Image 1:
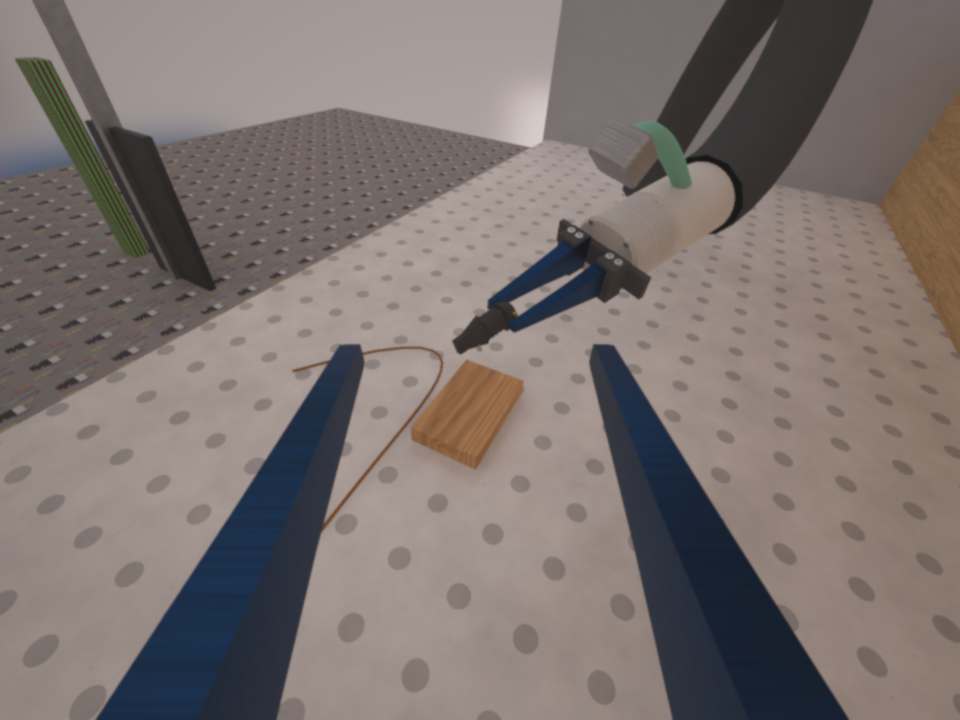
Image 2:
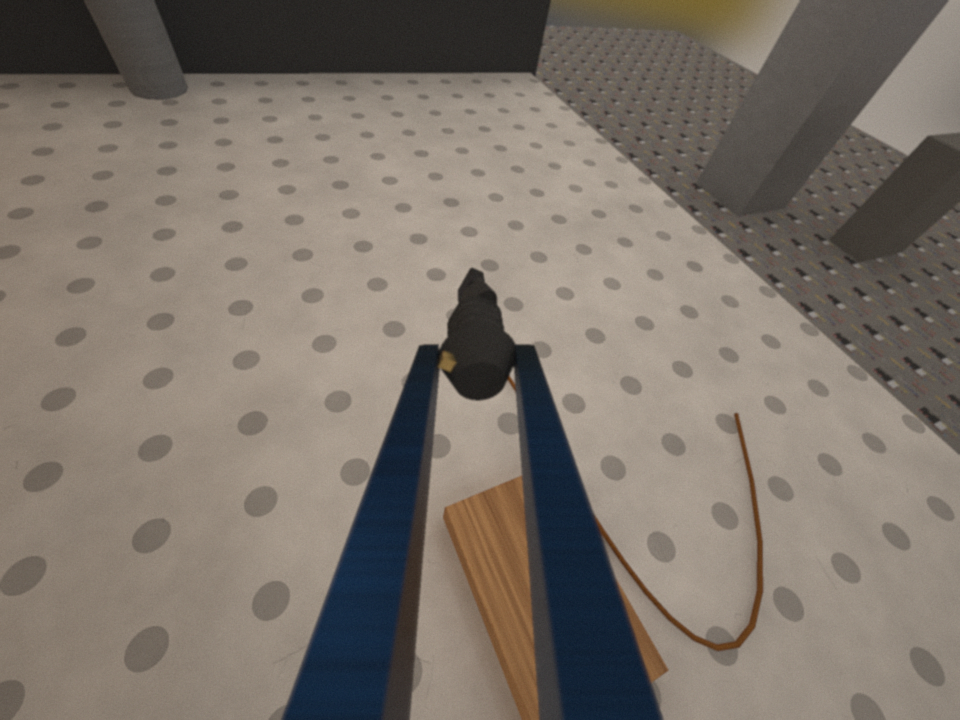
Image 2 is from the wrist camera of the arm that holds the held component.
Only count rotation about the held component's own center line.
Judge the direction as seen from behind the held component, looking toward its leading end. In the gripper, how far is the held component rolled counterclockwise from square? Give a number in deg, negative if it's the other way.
-28
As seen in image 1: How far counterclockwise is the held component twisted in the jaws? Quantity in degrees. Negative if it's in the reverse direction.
28
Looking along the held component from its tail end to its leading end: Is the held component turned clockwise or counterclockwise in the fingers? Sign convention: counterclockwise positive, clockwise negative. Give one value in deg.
-28
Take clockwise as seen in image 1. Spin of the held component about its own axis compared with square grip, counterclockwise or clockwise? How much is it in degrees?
counterclockwise, 28°
